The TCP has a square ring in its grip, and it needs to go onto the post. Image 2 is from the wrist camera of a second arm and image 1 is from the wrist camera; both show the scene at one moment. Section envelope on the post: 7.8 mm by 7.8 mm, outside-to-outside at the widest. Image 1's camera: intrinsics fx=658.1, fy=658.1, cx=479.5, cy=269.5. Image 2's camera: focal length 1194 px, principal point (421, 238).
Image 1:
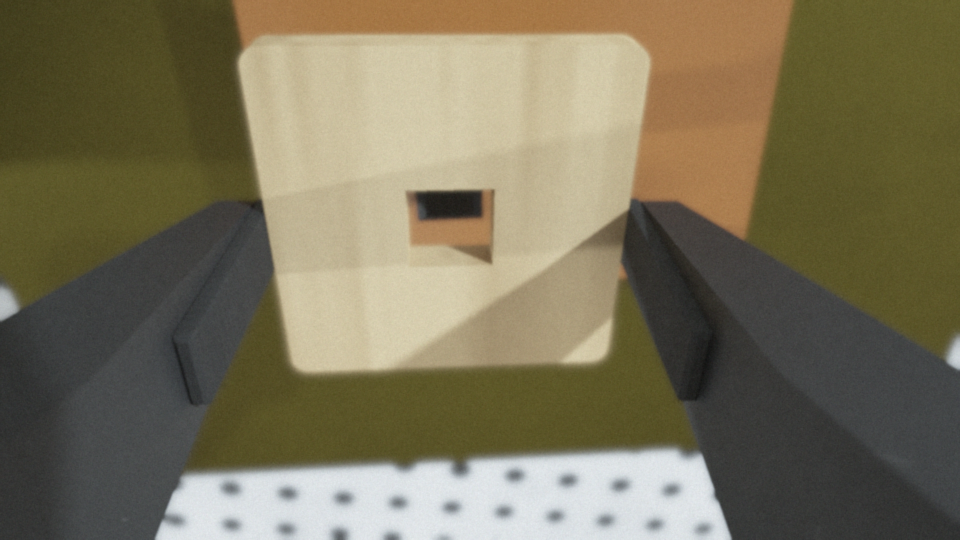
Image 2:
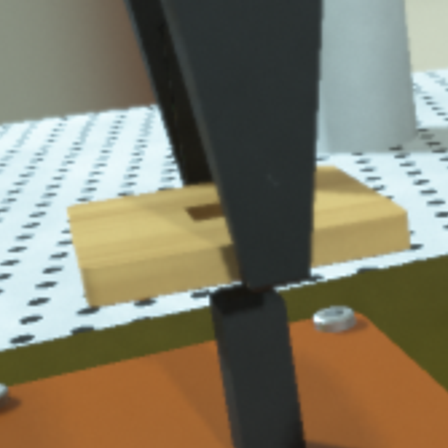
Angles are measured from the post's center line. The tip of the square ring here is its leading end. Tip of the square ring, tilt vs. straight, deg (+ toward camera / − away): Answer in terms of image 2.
1.8°

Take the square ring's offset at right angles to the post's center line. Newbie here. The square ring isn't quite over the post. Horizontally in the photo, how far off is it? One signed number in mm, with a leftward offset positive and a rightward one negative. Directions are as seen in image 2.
+1.0 mm

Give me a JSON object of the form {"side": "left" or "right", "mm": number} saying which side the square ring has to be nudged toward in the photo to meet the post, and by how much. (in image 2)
{"side": "right", "mm": 1.0}

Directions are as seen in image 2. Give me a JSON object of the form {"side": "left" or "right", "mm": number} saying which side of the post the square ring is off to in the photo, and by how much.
{"side": "left", "mm": 1.0}
